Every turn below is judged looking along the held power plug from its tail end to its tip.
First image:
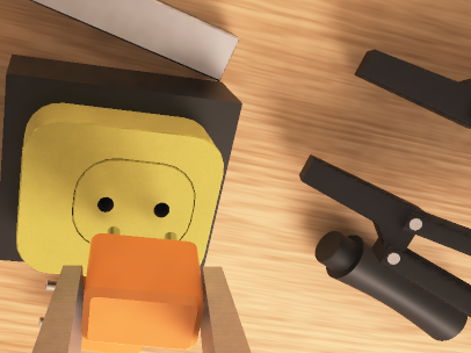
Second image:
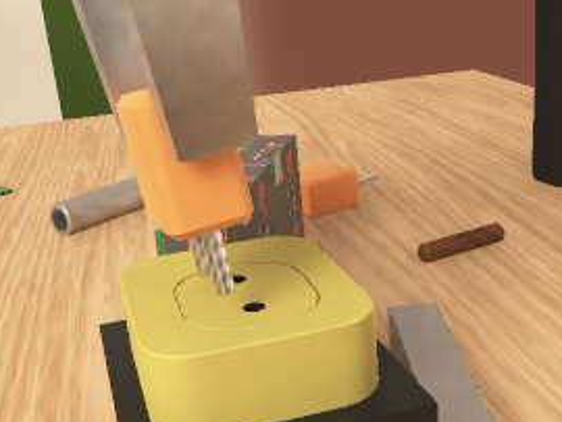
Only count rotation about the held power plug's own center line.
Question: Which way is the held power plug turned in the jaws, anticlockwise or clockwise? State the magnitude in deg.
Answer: 6° clockwise
